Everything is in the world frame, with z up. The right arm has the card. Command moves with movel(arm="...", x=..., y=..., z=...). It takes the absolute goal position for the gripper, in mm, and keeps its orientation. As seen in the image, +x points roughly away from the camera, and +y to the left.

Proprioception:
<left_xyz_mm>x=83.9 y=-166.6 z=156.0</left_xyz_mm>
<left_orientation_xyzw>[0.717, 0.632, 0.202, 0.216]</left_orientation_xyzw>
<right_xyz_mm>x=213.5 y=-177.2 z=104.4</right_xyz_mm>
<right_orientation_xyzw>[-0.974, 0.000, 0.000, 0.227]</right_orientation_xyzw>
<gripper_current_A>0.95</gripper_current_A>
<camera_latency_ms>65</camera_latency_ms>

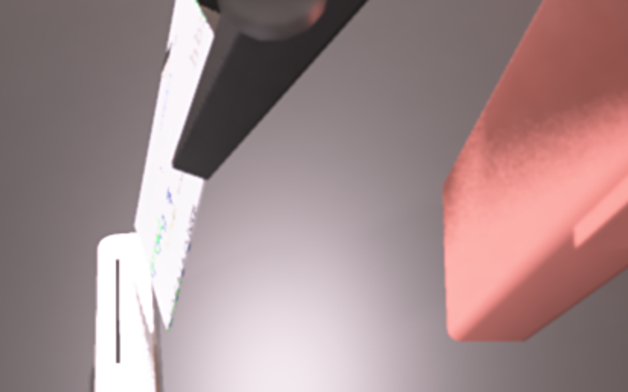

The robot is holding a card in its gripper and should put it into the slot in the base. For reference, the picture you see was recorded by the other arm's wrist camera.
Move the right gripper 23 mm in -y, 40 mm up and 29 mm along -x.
movel(arm="right", x=184.5, y=-200.2, z=144.4)

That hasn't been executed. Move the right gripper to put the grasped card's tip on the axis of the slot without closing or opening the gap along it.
movel(arm="right", x=213.6, y=-164.7, z=104.4)
